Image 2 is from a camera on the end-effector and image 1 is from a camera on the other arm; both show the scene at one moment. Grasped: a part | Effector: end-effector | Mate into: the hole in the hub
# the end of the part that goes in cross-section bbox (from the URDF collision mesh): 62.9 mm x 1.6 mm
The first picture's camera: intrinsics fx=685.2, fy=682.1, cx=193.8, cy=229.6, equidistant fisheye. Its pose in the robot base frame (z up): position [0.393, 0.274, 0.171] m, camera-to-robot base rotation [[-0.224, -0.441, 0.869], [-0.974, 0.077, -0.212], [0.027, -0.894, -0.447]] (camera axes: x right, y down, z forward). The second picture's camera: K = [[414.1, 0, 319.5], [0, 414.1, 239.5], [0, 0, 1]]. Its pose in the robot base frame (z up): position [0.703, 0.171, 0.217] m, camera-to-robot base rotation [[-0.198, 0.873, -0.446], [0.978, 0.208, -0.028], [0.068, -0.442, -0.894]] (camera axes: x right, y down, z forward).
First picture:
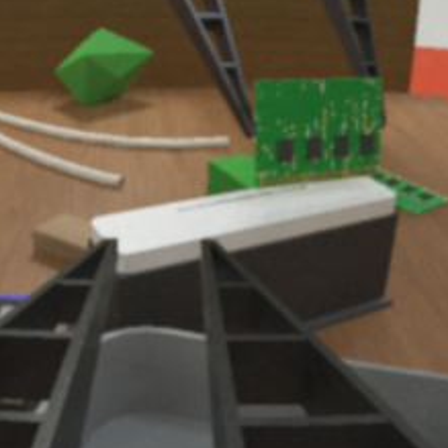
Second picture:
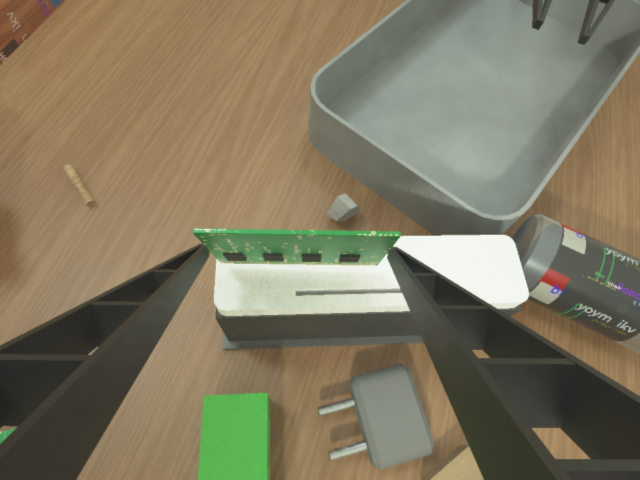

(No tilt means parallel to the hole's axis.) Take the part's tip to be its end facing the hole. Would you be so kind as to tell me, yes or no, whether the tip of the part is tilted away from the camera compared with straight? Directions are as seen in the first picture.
No
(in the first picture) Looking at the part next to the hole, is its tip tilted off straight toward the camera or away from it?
Its tip is tilted off toward the camera.
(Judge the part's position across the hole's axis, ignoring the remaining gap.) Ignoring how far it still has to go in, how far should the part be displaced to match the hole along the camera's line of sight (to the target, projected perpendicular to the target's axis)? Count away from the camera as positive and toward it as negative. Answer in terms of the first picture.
-9.2 mm
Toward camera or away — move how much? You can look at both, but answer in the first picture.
9.2 mm toward the camera.
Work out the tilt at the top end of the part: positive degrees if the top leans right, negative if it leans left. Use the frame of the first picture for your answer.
-4.1°
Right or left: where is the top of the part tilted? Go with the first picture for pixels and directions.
left
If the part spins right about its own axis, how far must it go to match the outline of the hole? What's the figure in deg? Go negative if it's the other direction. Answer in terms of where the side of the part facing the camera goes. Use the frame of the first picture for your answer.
2.7
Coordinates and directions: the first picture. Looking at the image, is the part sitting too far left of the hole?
No
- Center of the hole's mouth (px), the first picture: x=246, y=197
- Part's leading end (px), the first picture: x=320, y=181
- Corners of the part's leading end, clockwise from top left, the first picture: x=257, y=188, x=375, y=174, x=377, y=175, x=259, y=188
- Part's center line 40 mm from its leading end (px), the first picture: x=322, y=86
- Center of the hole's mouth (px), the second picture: x=373, y=290
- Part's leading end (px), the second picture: x=299, y=262
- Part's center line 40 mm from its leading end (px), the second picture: x=297, y=235
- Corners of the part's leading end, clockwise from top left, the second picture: x=224, y=259, x=374, y=261, x=374, y=265, x=224, y=263
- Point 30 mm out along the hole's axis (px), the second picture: x=389, y=262
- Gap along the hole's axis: 6.4 mm
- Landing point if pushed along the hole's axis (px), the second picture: x=299, y=268
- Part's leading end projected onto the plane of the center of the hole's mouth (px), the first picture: x=319, y=195
